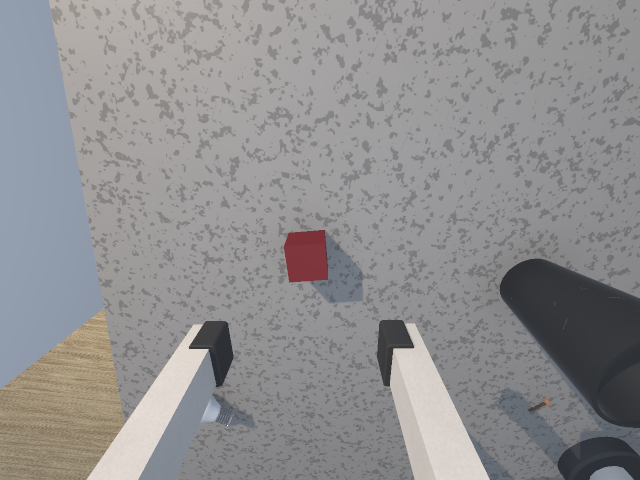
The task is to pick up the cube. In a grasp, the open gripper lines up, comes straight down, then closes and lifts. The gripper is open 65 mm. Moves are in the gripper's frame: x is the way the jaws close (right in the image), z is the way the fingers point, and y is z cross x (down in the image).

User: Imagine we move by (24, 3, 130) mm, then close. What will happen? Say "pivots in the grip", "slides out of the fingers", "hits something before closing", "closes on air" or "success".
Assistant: hits something before closing

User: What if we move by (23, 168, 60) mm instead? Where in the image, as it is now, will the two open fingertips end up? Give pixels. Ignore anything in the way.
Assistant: (306, 445) and (381, 445)

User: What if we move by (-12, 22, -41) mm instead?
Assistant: (167, 478) and (361, 479)
